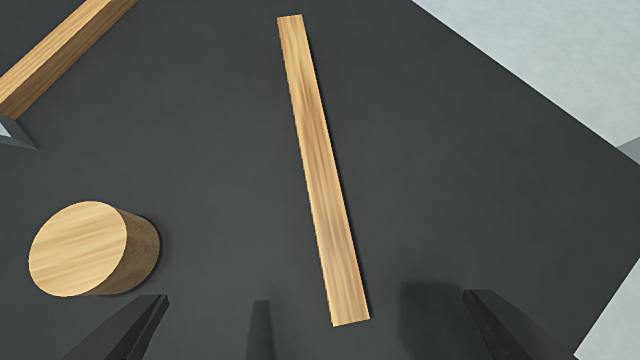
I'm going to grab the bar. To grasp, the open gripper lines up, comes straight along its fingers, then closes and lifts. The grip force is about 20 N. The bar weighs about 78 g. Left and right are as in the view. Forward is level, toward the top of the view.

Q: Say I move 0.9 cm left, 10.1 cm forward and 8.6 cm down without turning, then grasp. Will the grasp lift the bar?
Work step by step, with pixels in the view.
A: Open fingertips: (236, 148) and (373, 147)
Their height above the table: 1.5 cm
Way in: clear.
The fingers overlap it by 1.6 cm from their tips.
Width at the pads: 2.3 cm
Once gripped, the pads press on it about 5° from head-on.
Weight: about 78 g
Center of mass: (314, 146)
The pads can hold that.
Answer: Yes

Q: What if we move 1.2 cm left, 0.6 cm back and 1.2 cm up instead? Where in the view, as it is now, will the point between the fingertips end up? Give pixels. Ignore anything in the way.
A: (276, 319)

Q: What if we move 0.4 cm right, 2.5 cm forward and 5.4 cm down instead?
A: (323, 243)

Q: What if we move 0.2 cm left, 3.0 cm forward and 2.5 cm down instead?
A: (312, 224)

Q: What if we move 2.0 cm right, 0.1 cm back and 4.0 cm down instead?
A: (357, 294)

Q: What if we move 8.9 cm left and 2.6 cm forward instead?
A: (83, 222)

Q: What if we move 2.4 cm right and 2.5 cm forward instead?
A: (379, 225)

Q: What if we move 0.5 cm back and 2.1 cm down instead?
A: (316, 307)
